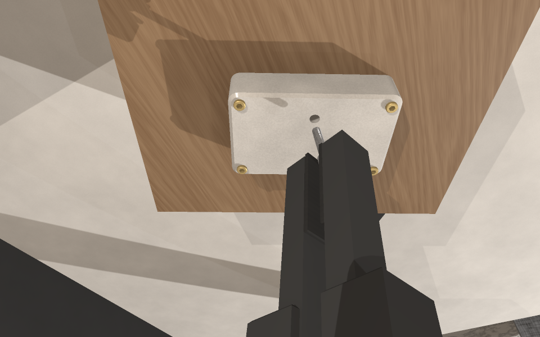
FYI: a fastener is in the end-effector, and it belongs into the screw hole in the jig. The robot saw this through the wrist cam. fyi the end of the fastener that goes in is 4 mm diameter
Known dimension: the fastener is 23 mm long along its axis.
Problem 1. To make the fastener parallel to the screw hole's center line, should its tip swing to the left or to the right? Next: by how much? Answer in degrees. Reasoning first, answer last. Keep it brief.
Tip at (316, 130)
10 mm back along its center line: (320, 143)
If it were straight, that would be at (318, 143)
The difference has a component of 2.0 px to the right
At about 2.25 px/mm, that's 2.0 / 2.25 = 0.9 mm
Its back end leans asin(0.9 / 10) = 5° that way, so its tip points to the left
Answer: Right, 5 degrees

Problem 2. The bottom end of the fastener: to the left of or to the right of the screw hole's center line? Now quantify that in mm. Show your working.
Tip at (316, 130), screw hole at (314, 118)
Gap along the axis ≈ 8.9 mm
Pushed straight in, it lands at (314, 118)
Its miss has a component of 0.3 px to the left
Scale that way ≈ 2.08 px/mm
Offset = 0.3 / 2.08 = 0.1 mm
Answer: Left, 0.1 mm

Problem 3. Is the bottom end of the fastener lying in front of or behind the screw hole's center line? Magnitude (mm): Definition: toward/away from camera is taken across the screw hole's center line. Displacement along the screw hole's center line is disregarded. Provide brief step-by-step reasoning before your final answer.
Tip at (316, 130), screw hole at (314, 118)
Gap along the axis ≈ 8.9 mm
Pushed straight in, it lands at (314, 118)
Its miss has a component of 0.2 px toward the viewer
Scale that way ≈ 1.66 px/mm
Offset = 0.2 / 1.66 = 0.1 mm
Answer: In front, 0.1 mm
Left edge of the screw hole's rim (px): (309, 119)
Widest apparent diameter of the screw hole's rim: 10 px
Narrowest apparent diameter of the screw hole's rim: 8 px
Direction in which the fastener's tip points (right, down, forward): [-0.09, -0.68, 0.73]
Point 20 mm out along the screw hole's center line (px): (318, 145)
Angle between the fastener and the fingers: 10 degrees
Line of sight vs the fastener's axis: 39 degrees
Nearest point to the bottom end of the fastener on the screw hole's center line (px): (316, 130)
